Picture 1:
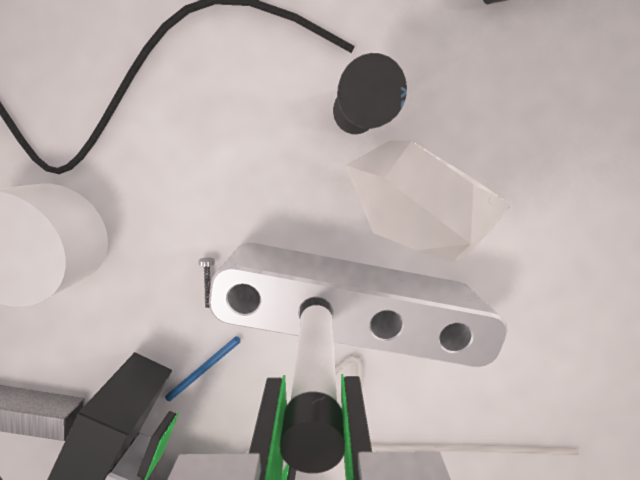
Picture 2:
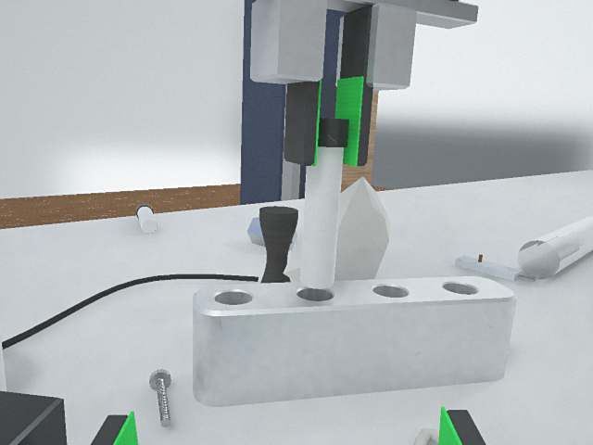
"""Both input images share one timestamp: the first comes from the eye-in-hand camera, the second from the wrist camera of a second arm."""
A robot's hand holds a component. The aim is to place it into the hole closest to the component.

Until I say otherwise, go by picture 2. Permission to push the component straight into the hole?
Yes. It's lined up and straight, so slide it straight in.
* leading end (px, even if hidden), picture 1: (316, 318)
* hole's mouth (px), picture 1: (315, 312)
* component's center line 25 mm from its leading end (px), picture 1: (315, 358)
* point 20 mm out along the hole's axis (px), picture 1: (314, 341)
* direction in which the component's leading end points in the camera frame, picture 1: [0.01, -0.27, 0.96]
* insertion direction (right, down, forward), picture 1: [0.00, -0.26, 0.96]
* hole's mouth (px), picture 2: (315, 293)
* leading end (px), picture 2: (316, 283)
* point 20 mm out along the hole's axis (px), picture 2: (318, 238)
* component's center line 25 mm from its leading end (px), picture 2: (321, 213)
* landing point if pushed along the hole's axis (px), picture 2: (316, 293)
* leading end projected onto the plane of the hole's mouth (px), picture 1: (316, 313)

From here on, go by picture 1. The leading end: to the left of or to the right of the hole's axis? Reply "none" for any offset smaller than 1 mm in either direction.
none

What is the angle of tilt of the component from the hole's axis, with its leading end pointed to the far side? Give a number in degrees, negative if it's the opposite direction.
0

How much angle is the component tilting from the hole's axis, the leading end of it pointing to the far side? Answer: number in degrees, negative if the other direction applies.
0

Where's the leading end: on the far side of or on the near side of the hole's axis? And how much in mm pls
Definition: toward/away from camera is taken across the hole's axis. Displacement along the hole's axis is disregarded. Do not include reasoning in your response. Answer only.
0.3 mm to the far side
